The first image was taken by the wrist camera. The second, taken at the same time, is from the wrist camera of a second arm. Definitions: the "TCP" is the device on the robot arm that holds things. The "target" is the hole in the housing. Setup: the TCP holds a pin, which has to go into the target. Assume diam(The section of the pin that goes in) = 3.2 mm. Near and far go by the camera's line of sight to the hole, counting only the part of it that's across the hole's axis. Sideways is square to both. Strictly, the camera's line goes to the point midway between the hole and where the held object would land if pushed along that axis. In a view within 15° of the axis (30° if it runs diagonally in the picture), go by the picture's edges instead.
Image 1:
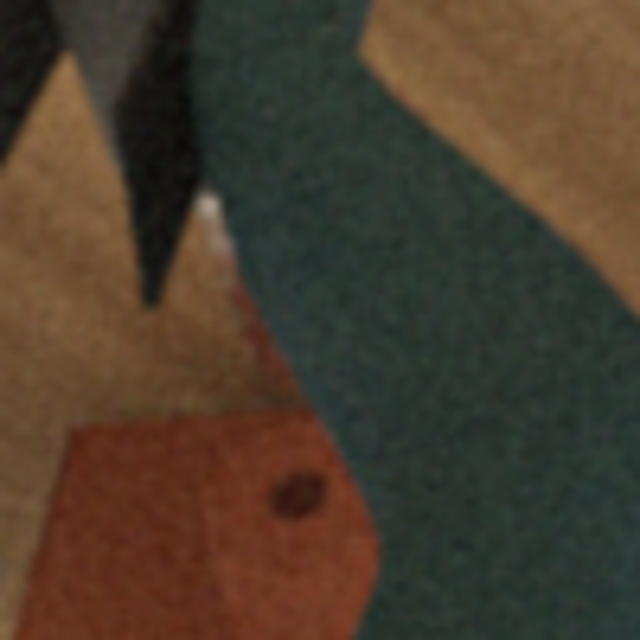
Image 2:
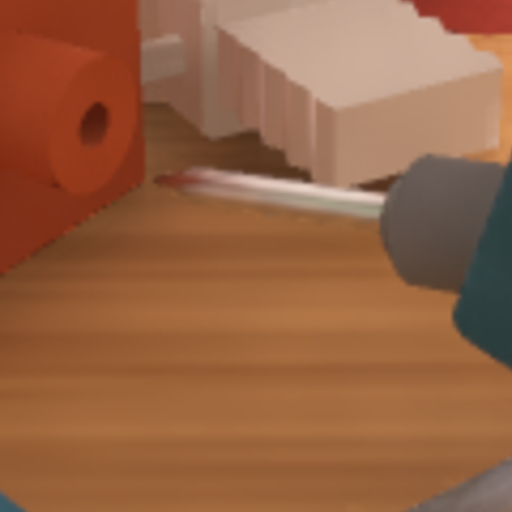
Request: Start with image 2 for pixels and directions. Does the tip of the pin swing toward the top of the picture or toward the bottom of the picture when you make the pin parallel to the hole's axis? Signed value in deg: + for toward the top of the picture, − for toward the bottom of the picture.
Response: 7

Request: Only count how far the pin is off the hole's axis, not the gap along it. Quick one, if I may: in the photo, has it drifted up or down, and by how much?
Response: Down, 3 mm

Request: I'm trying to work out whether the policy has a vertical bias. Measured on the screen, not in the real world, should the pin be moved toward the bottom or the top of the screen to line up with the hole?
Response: Top

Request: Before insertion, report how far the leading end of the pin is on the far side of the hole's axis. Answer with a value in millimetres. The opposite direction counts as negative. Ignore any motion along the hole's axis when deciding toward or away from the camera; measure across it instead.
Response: 2

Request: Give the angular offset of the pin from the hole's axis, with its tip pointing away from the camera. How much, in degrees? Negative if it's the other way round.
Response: 5

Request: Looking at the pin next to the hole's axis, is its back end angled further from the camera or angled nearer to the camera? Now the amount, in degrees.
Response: Nearer, 5°
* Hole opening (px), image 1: [298, 495]
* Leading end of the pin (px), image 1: [287, 389]
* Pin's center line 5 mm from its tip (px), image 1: [271, 344]
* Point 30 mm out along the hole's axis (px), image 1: [207, 157]
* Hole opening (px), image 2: [94, 125]
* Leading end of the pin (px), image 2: [154, 179]
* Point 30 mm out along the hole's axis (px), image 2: [397, 216]
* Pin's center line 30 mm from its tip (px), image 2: [464, 226]
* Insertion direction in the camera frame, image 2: [-0.81, -0.23, 0.54]
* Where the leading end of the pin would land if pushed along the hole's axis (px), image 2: [97, 161]
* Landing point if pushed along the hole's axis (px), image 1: [304, 453]

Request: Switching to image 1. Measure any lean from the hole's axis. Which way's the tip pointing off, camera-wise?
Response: Away from the camera.

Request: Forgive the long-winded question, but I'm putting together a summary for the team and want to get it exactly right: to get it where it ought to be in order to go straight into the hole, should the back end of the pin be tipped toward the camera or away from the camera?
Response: Away

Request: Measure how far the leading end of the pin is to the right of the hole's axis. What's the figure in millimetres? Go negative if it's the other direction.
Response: 1
